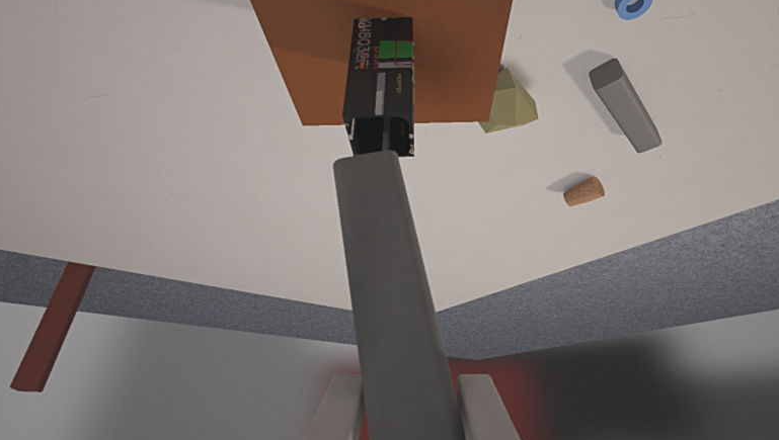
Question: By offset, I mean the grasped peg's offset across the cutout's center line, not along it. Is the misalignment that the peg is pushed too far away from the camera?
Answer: No

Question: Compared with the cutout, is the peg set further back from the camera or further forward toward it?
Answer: Further forward

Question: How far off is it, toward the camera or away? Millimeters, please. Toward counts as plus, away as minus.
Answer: +5 mm

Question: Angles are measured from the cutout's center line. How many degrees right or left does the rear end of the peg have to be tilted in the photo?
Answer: 12° left.

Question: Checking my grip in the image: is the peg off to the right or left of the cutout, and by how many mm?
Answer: Left, 4 mm

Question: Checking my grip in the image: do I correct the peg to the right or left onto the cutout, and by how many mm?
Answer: Right, 4 mm

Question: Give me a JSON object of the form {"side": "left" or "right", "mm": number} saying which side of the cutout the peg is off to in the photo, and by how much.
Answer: {"side": "left", "mm": 4}
